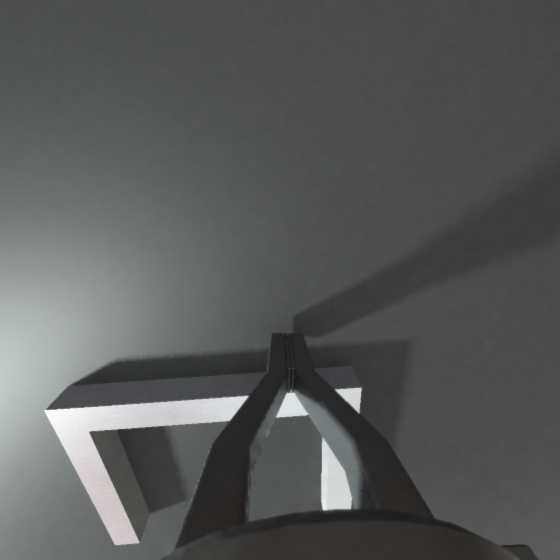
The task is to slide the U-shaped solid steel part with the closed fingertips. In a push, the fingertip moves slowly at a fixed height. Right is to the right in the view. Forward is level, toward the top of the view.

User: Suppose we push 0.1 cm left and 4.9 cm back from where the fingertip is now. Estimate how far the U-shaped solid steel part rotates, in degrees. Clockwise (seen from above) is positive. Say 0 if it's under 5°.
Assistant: 14
